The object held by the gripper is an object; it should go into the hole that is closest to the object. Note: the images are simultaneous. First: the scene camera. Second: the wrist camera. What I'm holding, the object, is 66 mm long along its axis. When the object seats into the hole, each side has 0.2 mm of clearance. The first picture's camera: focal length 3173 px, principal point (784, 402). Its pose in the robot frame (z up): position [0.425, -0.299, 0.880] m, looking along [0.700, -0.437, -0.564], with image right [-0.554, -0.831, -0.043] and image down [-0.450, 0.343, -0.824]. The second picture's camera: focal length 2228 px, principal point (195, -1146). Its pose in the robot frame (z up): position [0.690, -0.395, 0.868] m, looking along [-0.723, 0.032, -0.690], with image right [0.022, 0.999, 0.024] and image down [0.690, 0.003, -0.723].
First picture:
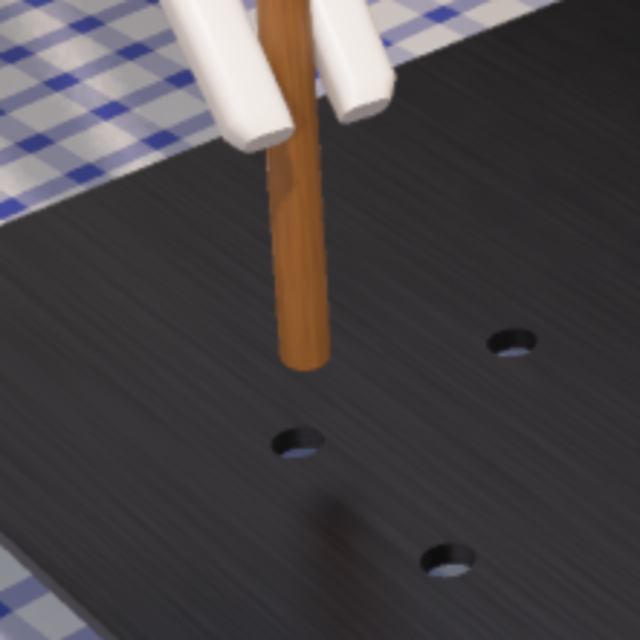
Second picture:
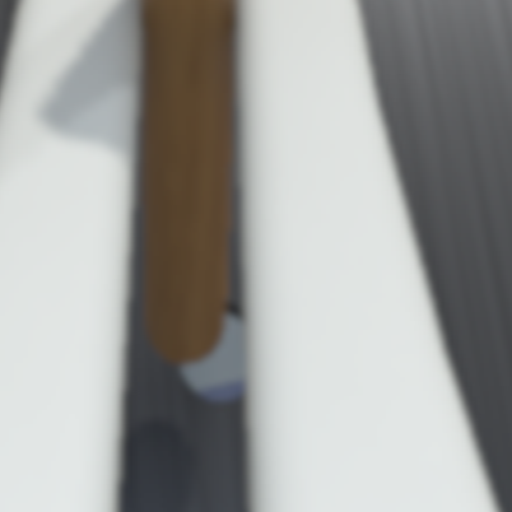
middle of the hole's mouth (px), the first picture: (297, 442)
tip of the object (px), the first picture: (305, 358)
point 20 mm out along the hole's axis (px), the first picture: (268, 259)
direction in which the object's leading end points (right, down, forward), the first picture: [-0.05, 0.75, 0.66]
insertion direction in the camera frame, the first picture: [0.04, 0.82, 0.56]
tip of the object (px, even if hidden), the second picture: (185, 323)
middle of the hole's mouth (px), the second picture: (220, 350)
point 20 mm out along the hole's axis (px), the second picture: (232, 253)
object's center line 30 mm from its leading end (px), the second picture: (188, 53)
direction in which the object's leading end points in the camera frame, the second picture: [-0.01, 0.82, 0.57]
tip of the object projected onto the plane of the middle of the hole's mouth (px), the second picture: (182, 360)
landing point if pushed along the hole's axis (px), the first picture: (316, 431)
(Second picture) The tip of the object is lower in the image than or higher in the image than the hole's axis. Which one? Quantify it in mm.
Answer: lower, 0.5 mm
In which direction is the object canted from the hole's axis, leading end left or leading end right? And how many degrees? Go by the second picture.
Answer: right, 0.9 deg
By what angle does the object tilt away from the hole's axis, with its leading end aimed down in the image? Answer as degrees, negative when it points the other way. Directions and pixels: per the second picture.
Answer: +8.7
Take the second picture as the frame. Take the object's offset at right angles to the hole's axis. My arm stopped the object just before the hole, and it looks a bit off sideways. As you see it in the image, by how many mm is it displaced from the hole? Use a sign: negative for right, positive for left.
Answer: +2.3 mm
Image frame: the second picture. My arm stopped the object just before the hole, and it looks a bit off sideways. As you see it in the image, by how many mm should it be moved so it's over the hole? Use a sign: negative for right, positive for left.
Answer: -2.3 mm
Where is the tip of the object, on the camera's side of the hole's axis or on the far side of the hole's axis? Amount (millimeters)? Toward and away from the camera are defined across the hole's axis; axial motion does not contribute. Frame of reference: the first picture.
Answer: far side, 1.2 mm
